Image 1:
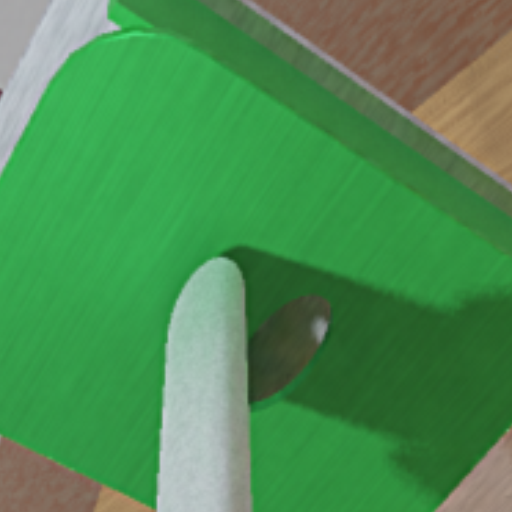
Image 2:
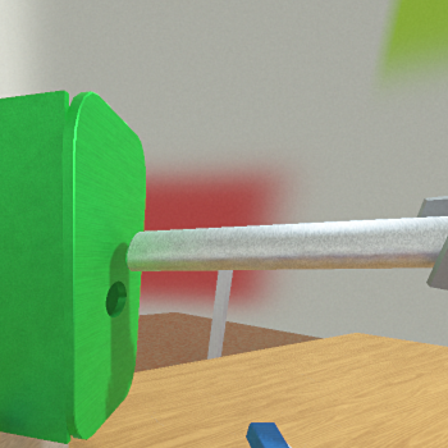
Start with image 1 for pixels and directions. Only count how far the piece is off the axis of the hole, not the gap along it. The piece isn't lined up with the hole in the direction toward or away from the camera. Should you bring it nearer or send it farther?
Farther
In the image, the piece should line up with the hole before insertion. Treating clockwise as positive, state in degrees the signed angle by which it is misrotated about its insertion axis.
-16°
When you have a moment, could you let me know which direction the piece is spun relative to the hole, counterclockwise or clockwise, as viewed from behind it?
Counterclockwise
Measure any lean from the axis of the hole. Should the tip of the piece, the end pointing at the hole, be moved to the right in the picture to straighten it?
No
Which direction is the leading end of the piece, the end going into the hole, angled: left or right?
right
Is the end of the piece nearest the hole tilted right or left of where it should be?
right
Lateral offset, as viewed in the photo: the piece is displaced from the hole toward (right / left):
Left
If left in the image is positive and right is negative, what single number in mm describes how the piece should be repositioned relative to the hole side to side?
-13.1 mm
